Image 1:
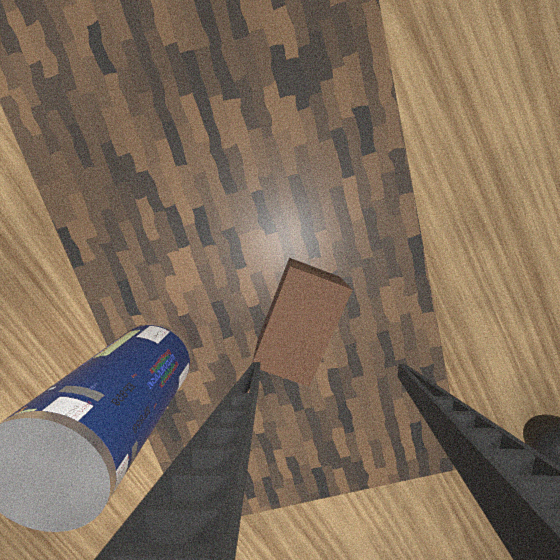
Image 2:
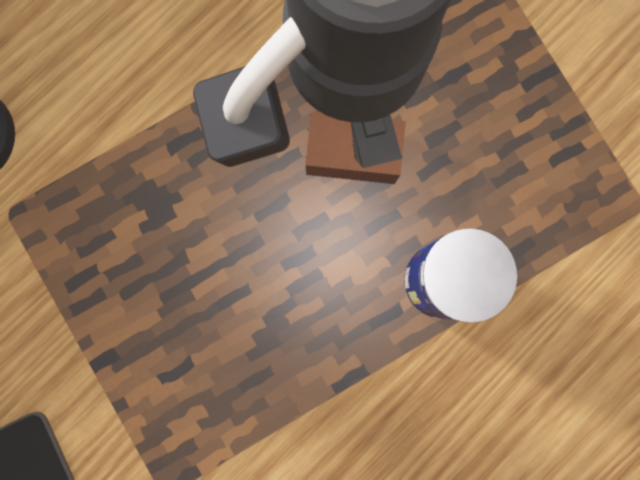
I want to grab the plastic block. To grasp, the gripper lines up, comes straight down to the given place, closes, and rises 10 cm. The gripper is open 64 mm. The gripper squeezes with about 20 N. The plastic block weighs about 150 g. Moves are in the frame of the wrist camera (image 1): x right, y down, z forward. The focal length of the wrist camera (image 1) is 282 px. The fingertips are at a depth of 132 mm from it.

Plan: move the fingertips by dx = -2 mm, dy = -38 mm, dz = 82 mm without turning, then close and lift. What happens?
It's held firmly, and lifts cleanly.

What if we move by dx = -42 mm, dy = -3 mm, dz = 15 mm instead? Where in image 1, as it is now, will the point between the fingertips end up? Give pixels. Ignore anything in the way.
(243, 354)

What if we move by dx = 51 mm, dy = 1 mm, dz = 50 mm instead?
(394, 345)
